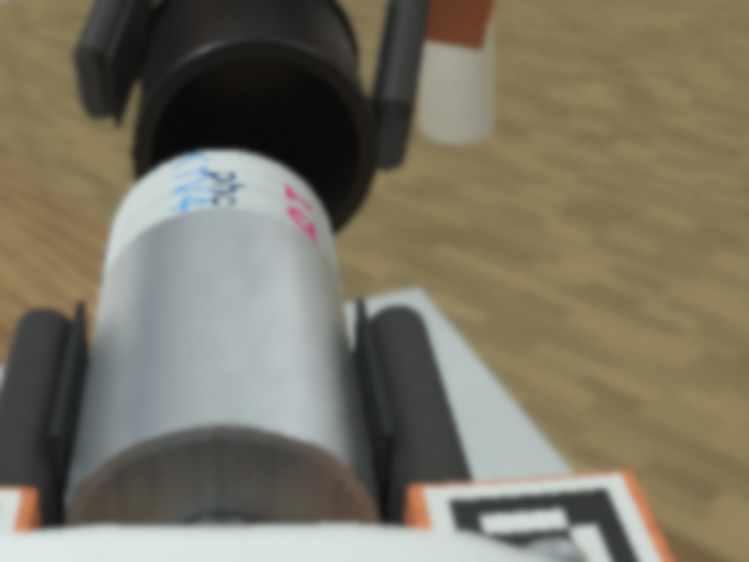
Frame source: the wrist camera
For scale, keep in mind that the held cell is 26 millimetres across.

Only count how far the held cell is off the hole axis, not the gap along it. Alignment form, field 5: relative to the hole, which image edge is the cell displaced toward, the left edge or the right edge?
Left edge

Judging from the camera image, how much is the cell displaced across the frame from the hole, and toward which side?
5 mm toward the left

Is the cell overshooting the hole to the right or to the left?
left
